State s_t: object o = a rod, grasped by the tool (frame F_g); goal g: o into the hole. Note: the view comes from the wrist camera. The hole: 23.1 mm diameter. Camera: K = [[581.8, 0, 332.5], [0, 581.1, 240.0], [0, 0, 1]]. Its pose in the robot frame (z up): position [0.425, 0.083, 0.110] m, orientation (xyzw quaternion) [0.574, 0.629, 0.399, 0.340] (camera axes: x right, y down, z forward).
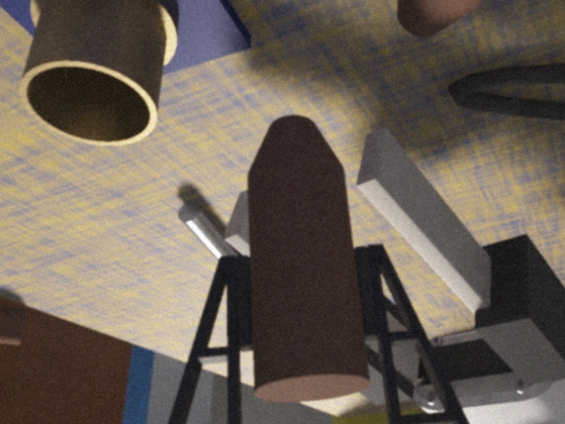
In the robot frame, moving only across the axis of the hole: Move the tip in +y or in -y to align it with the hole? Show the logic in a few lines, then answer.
Move right ≈ -39.5 mm, along [0.16, 0.99, 0.00]
Move away from the camera ≈ 7.9 mm, along [0.99, -0.16, 0.00]
y: -39.5 × 0.99 + 7.9 × -0.16 = -40.4 mm
Answer: -y

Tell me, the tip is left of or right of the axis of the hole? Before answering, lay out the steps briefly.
Tip at (292, 130), hole at (90, 107)
Gap along the axis ≈ 4.5 mm
Pushed straight in, it lands at (292, 112)
Its miss has a component of 201.9 px right
Scale that way ≈ 5.11 px/mm
Offset = 201.9 / 5.11 = 39.5 mm
Answer: right

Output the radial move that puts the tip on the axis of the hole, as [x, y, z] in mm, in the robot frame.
[1.4, -40.2, 0.0]

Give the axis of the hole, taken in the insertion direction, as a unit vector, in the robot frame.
[0.00, 0.00, -1.00]

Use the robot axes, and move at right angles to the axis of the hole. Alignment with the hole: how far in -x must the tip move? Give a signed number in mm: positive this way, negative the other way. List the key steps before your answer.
Move right ≈ -39.5 mm, along [0.16, 0.99, 0.00]
Move away from the camera ≈ 7.9 mm, along [0.99, -0.16, 0.00]
x: -39.5 × 0.16 + 7.9 × 0.99 = 1.5 mm
Answer: -1.5

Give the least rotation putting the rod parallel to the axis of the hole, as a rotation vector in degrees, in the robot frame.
[4, 0, 0]

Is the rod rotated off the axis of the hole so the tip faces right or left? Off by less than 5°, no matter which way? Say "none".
none

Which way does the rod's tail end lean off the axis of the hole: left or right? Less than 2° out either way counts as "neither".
right

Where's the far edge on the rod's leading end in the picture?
(287, 144)

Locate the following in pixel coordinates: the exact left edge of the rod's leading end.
(268, 127)

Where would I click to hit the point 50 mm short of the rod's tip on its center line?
(311, 376)

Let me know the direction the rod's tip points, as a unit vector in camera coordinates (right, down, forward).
[-0.09, -0.89, 0.44]

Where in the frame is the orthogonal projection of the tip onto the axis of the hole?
(86, 125)

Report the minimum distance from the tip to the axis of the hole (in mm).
40.2 mm
